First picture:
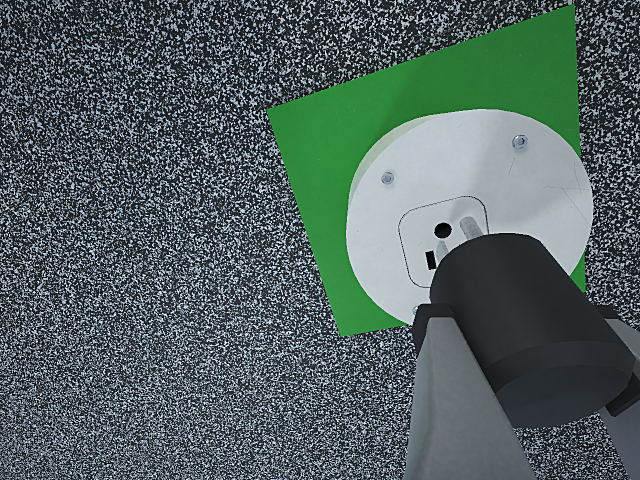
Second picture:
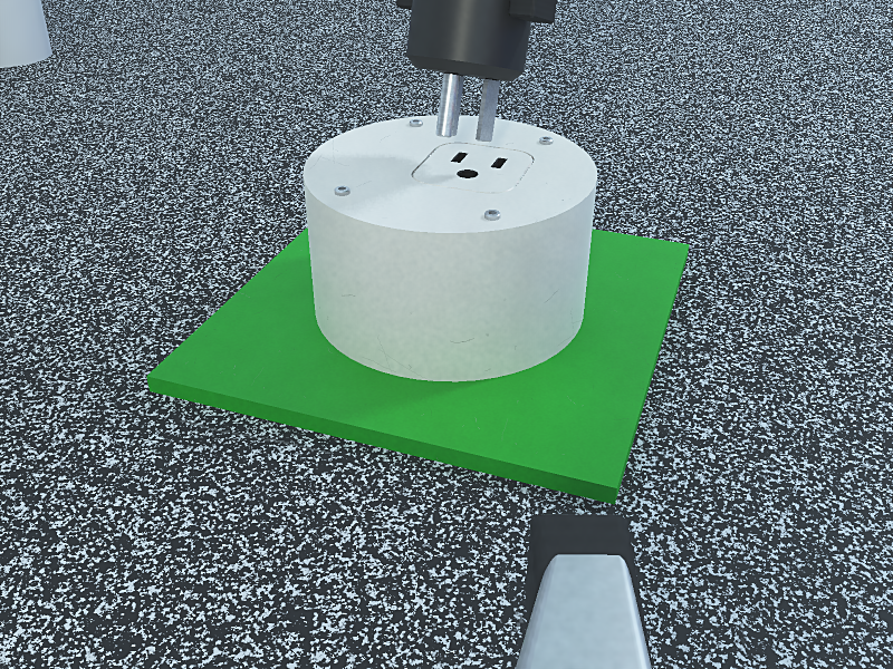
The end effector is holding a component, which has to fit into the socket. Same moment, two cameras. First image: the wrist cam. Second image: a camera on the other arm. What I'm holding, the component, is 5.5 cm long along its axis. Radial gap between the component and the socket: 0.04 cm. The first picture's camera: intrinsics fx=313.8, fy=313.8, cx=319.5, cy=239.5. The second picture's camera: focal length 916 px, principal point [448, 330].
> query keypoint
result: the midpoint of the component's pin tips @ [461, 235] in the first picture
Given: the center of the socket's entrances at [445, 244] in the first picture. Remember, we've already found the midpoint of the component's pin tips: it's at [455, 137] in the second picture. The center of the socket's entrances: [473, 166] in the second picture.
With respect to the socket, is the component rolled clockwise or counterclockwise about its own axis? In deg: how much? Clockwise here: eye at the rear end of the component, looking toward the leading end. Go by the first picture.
Clockwise, 17°
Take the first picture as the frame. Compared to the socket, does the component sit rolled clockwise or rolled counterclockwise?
Clockwise
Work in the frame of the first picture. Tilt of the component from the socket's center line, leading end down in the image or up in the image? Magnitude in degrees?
Up, 19°
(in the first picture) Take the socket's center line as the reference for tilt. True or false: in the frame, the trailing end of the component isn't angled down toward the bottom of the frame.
False
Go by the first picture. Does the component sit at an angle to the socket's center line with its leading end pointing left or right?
Left
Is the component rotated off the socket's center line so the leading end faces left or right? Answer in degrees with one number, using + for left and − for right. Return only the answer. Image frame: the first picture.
+5
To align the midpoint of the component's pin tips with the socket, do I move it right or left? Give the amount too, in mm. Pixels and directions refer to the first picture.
Left, 1.2 mm
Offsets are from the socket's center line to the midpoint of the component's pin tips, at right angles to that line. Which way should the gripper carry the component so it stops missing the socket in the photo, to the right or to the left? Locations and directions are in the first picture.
It should carry it to the left.
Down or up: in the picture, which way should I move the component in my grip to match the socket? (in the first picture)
down
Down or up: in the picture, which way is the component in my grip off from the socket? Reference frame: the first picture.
up
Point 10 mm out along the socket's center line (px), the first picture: [453, 254]
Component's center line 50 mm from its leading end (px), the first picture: [538, 379]
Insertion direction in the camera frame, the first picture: [0.10, -0.34, 0.93]
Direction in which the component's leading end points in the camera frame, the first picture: [0.01, -0.64, 0.77]
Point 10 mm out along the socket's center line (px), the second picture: [474, 134]
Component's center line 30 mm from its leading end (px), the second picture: [470, 29]
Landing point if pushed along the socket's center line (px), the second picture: [455, 173]
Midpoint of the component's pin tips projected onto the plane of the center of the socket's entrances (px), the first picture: [451, 225]
